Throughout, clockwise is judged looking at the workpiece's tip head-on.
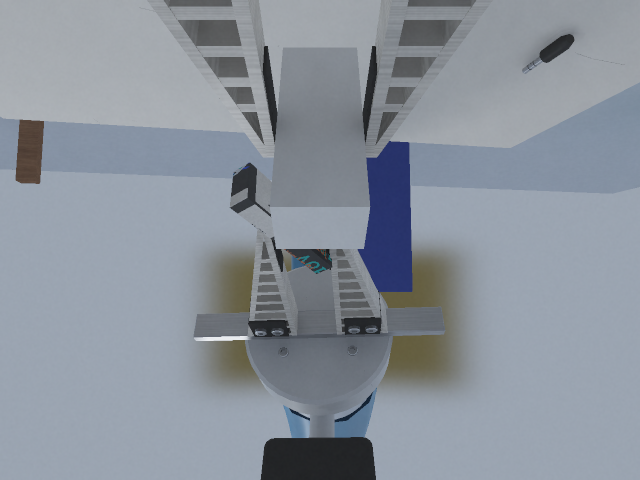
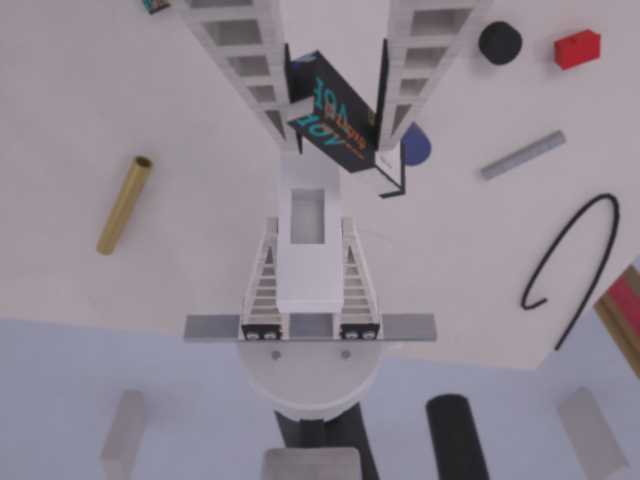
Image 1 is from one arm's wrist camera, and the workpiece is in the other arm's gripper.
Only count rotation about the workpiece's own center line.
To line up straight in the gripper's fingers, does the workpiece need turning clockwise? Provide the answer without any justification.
Yes
